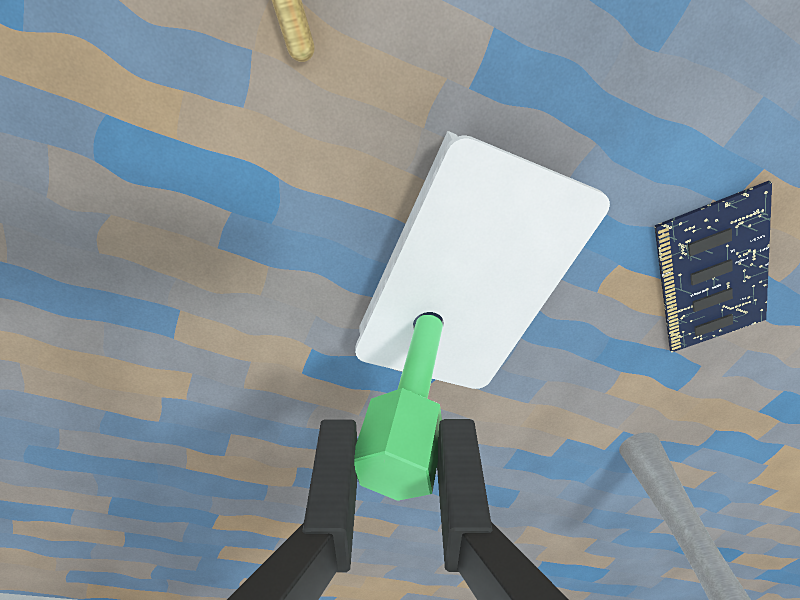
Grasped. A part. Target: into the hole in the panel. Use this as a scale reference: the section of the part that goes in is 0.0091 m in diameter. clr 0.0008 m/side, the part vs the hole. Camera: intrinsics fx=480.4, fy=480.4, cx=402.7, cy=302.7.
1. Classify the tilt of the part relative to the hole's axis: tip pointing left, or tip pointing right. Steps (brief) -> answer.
Tip at [429, 324]
50 mm back along its center line: [397, 453]
If it were straight, that would be at [454, 447]
The difference has a component of 57.9 px left
At about 3.9 px/mm, that's 57.9 / 3.9 = 14.8 mm
Its tail end leans asin(14.8 / 50) = 17° that way, so its tip points right
Answer: right

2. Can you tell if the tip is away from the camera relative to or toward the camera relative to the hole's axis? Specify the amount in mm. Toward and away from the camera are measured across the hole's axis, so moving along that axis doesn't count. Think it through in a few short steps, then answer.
Tip at [429, 324], hole at [428, 324]
Gap along the axis ≈ 2.7 mm
Pushed straight in, it lands at [428, 320]
Its miss has a component of 4.2 px toward the camera
Scale that way ≈ 2.28 px/mm
Offset = 4.2 / 2.28 = 1.8 mm
Answer: toward, 1.8 mm

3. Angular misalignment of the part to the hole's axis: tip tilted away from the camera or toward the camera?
toward

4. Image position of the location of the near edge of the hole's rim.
[425, 312]

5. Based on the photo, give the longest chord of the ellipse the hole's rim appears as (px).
31 px

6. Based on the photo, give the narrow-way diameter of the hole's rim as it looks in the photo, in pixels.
24 px

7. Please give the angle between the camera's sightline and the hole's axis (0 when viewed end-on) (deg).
39°

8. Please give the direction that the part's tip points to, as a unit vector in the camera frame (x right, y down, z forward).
[0.21, -0.63, 0.75]
